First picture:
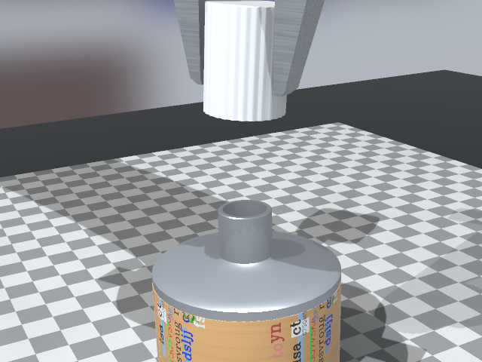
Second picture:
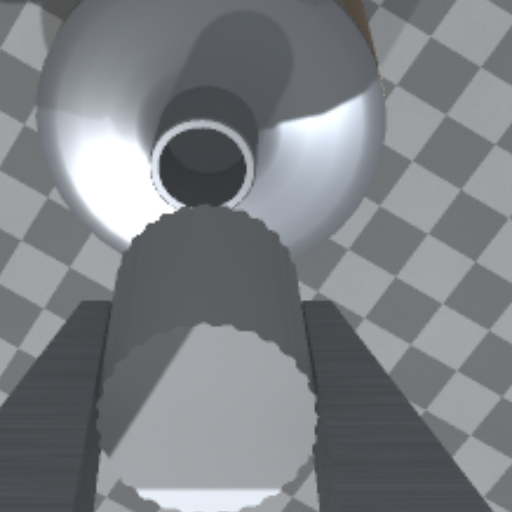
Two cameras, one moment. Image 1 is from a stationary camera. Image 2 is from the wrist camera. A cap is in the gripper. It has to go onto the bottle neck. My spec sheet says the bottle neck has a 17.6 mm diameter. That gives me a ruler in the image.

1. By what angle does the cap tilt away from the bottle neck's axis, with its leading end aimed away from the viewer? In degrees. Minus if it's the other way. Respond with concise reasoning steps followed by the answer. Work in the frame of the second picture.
If it were straight, the cap would be seen about 29° from end-on
It's seen about 28° from end-on
Its tail end leans 29 - 28 = 1° toward the viewer, so its leading end points away from the viewer
Final answer: 1
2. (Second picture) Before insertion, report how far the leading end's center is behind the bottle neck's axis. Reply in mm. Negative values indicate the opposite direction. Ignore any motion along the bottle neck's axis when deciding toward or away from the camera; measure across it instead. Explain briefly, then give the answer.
The second picture: leading end at (206, 287), bottle neck at (202, 168)
The first picture: leading end at (244, 111), bottle neck at (244, 208)
Let g be the gap along the axis, d the offset away from the second picture's camera, and s the offset to the right in the second picture
s ≈ 3.2 mm
In the second picture it looks 15.9 mm out along the axis: 0.4 g + 0.92 d - 0.02 s = 15.9
In the first picture it looks 29.5 mm out along the axis: 0.94 g - 0.27 d - 0.22 s = 29.5
Solving: g = 33.0 mm, d = 3.0 mm
Final answer: 3.0
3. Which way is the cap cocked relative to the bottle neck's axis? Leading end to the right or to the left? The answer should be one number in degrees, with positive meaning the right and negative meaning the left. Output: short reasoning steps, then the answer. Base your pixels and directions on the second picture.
Leading end at (206, 287)
30 mm back along its center line: (206, 413)
If it were straight, that would be at (190, 417)
The difference has a component of 15.4 px to the right
At about 8.81 px/mm, that's 15.4 / 8.81 = 1.7 mm
Its tail end leans asin(1.7 / 30) = 3° that way, so its leading end points to the left
Final answer: -3
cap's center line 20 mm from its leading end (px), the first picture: (246, 44)
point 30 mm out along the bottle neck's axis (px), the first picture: (242, 117)
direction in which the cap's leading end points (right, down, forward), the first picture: [-0.03, 0.94, 0.33]
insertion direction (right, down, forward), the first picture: [0.03, 0.95, 0.32]
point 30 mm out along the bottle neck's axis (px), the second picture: (188, 254)
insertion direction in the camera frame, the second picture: [0.06, -0.33, 0.94]
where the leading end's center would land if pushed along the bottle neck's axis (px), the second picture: (219, 187)
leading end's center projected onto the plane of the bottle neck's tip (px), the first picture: (247, 213)
